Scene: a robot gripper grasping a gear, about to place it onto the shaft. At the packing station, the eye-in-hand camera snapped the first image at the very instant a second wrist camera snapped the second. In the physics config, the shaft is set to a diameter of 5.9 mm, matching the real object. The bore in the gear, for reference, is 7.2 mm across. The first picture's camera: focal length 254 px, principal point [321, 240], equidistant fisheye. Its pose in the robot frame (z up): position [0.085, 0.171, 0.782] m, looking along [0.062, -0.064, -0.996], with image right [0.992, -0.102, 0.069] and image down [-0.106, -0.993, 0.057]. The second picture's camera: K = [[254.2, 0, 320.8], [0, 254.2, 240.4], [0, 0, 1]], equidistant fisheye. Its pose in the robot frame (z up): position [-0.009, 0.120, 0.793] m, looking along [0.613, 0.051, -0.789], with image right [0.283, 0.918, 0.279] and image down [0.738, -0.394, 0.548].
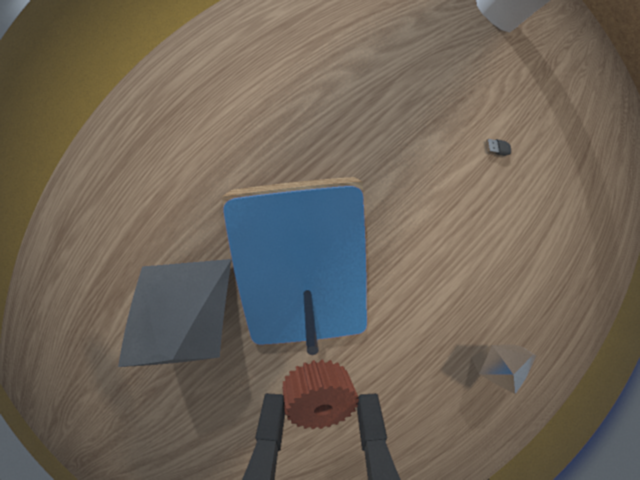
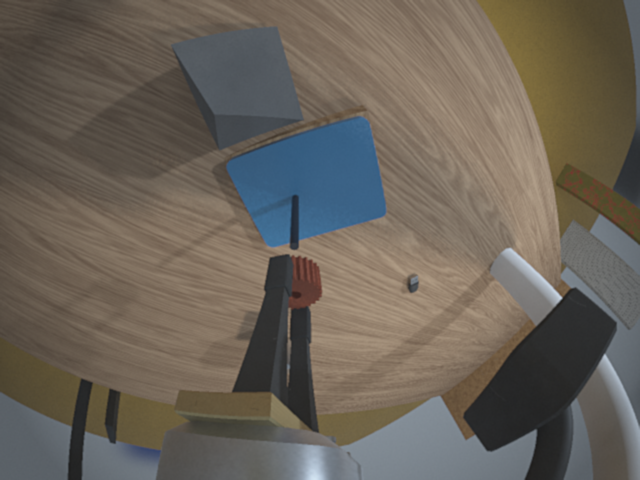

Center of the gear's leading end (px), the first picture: [316, 383]
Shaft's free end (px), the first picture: [312, 350]
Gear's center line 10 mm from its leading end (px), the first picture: [320, 401]
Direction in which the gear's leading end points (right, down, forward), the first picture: [-0.20, -0.26, 0.94]
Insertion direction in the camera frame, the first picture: [-0.09, -0.27, 0.96]
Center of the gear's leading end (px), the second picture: [293, 272]
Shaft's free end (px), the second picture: [294, 246]
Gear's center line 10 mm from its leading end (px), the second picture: [294, 287]
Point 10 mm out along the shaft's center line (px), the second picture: [294, 257]
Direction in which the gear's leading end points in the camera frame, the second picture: [-0.10, -0.70, 0.70]
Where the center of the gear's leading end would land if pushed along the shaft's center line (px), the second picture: [294, 246]
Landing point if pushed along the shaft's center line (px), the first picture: [312, 351]
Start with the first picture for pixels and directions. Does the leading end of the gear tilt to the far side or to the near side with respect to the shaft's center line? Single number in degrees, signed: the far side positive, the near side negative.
0
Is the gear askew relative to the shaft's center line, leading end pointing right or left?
Left
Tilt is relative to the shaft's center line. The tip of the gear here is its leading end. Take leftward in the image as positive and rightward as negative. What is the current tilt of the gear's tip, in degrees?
7°
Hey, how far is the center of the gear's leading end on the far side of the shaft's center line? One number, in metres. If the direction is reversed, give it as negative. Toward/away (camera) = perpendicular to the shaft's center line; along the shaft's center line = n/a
0.0001
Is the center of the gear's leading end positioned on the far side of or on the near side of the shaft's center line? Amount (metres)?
0.0001 m to the far side
